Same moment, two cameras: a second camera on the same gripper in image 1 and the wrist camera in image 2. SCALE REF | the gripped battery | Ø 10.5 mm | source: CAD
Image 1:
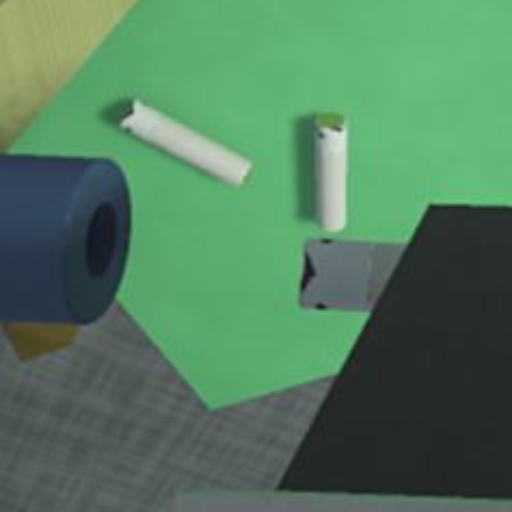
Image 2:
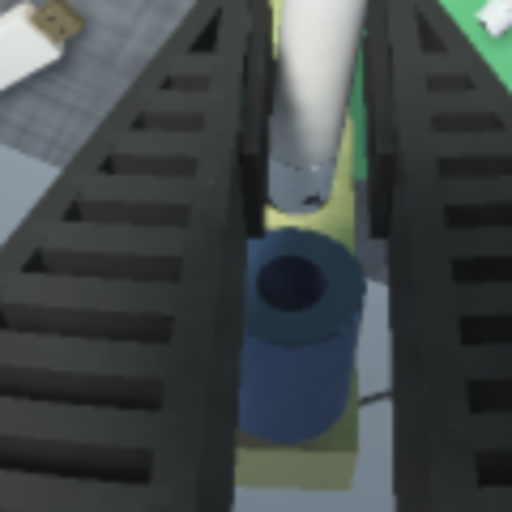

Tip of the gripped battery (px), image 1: (301, 272)
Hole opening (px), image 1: (101, 240)
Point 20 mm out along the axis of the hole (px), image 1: (230, 245)
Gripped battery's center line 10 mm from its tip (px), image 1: (368, 276)
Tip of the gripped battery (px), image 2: (293, 190)
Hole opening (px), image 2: (290, 283)
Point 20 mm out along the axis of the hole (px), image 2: (294, 211)
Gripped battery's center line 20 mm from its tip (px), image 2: (311, 86)
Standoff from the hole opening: 32 mm
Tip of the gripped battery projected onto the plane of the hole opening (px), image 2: (287, 311)
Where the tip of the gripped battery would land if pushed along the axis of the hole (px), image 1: (86, 263)
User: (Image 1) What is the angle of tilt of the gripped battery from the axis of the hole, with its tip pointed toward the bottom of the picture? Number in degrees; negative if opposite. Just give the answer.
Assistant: -1.1
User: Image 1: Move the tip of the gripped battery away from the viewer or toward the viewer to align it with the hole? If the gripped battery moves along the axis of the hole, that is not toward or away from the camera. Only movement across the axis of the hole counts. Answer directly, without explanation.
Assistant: Away
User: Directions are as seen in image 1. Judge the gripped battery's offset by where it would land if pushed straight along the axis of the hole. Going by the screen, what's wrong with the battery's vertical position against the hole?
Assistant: It's low
